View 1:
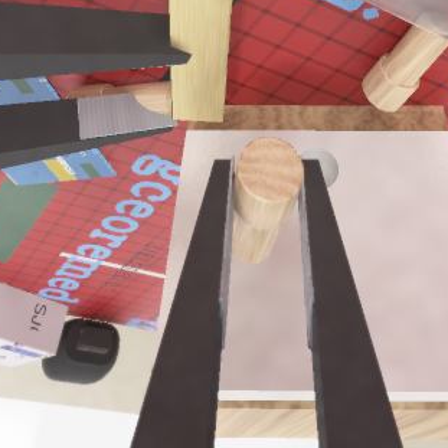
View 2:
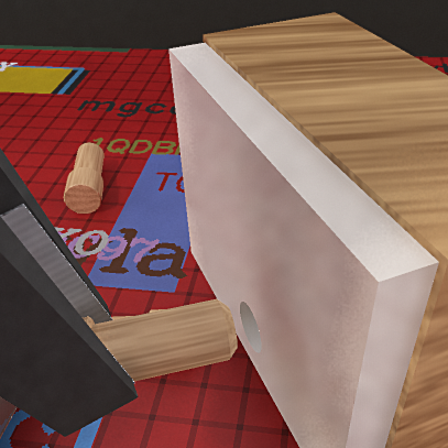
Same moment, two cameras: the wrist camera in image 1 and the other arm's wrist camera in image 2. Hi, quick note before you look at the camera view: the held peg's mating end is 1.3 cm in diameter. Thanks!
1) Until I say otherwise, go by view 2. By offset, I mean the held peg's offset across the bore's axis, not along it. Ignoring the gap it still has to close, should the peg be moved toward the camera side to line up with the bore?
No

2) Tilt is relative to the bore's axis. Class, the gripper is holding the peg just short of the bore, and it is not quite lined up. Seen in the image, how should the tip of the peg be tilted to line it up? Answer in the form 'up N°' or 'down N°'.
up 6°

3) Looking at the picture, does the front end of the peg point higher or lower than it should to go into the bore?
lower

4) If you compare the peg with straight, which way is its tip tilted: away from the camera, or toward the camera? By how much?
Toward the camera, 5 degrees

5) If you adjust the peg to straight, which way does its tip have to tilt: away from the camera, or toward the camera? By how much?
Away from the camera, 5 degrees

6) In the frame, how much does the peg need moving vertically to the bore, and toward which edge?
1.4 mm, toward the bottom edge

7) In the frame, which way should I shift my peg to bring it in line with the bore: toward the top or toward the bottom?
bottom
